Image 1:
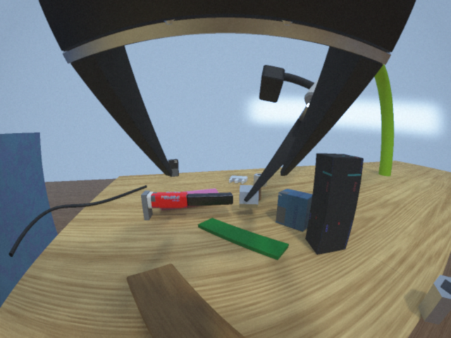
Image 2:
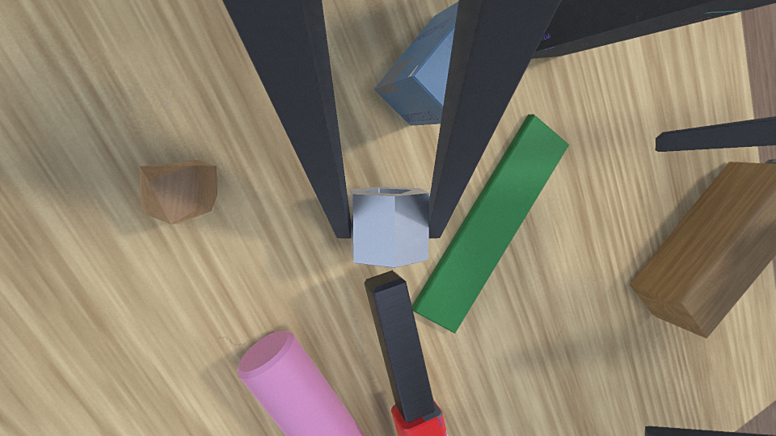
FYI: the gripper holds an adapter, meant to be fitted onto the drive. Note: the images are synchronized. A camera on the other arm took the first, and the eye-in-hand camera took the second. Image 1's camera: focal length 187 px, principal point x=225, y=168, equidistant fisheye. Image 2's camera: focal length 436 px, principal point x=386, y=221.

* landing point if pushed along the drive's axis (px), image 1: x=232, y=196
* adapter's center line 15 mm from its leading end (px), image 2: x=388, y=214
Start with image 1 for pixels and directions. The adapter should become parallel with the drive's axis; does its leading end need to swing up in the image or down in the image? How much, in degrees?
5° down
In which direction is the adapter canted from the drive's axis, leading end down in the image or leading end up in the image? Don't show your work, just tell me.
up
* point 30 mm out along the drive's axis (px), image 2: x=364, y=199
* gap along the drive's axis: 9 mm
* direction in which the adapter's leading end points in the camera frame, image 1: [-0.99, -0.03, 0.11]
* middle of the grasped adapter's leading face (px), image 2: x=388, y=256
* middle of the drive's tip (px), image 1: x=232, y=198
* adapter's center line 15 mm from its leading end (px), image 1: x=251, y=196
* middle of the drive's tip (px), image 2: x=383, y=278
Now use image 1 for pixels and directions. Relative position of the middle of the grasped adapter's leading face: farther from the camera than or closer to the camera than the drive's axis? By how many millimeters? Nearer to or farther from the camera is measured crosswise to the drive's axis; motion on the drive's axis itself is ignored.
4 mm closer
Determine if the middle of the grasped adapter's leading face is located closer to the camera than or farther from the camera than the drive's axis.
closer
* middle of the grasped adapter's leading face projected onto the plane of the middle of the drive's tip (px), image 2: x=393, y=278
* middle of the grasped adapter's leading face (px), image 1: x=239, y=196
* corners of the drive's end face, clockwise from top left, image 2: x=365, y=278, x=392, y=269, x=402, y=278, x=374, y=288
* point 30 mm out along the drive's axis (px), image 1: x=255, y=197
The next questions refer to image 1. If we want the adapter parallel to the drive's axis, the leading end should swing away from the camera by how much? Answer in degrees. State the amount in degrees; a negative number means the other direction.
-13
